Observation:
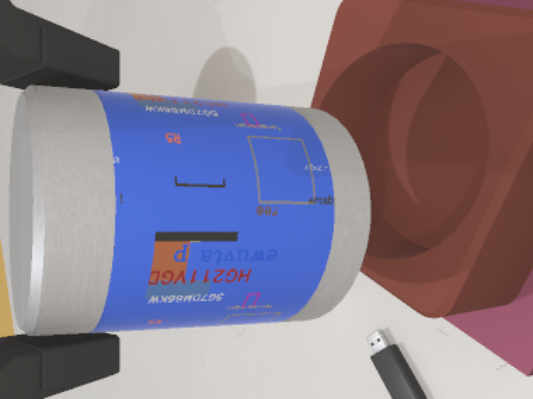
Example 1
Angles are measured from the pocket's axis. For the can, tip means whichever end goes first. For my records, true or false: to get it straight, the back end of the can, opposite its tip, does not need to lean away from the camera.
True

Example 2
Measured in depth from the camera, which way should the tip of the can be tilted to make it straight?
Away from the camera

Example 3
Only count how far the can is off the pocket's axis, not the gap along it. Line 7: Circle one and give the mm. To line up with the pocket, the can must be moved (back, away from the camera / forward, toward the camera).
Forward, toward the camera, 4.9 mm

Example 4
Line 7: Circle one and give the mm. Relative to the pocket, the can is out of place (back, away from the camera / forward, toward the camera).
Back, away from the camera, 4.9 mm

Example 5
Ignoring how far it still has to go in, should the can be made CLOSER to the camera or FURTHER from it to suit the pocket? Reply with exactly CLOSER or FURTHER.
CLOSER

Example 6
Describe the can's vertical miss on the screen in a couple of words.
Too far down

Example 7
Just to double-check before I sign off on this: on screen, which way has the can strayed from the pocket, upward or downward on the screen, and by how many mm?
Downward, 16.7 mm

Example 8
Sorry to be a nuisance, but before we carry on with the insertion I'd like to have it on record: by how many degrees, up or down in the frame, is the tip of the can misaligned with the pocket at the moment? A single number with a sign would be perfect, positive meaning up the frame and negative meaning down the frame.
-4°

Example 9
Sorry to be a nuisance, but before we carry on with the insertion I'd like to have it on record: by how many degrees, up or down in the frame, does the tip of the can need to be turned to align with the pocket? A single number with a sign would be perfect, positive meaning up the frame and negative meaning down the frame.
+4°

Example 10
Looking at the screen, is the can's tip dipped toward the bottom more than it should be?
Yes
